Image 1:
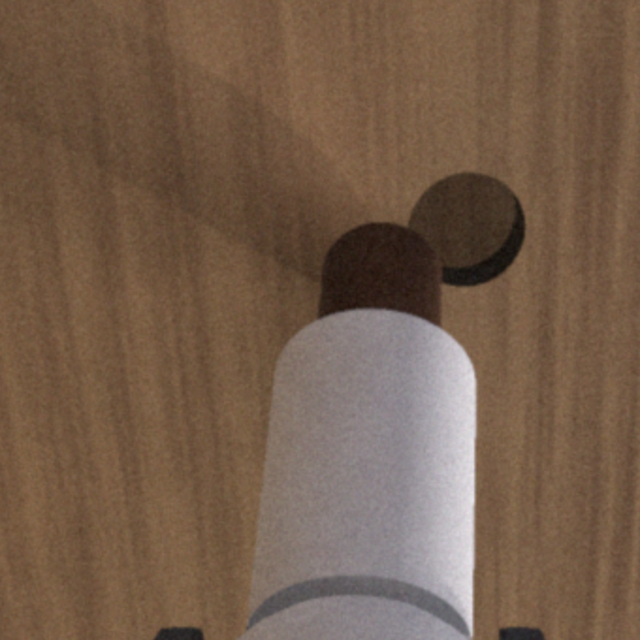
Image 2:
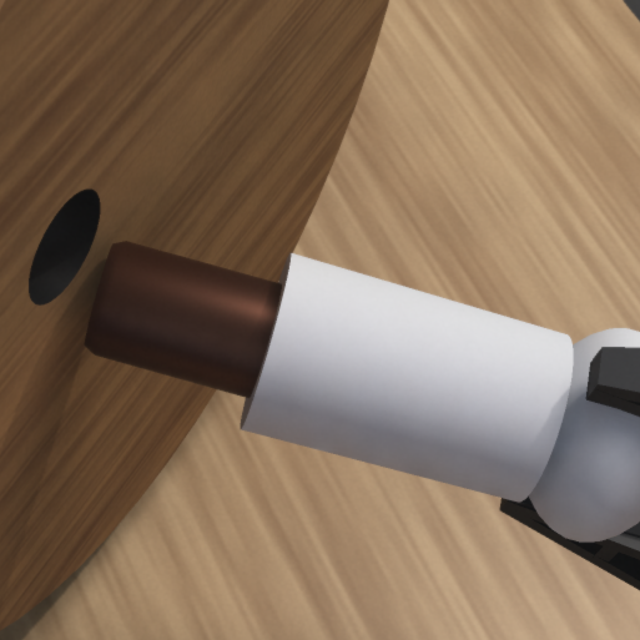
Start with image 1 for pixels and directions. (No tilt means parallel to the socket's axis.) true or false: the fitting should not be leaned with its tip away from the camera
false
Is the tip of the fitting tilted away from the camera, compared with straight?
No
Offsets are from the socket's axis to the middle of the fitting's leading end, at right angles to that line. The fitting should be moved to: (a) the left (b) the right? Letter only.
b
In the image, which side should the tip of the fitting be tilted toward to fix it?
Left
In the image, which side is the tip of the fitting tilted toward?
Right
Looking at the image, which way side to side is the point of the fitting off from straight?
Right
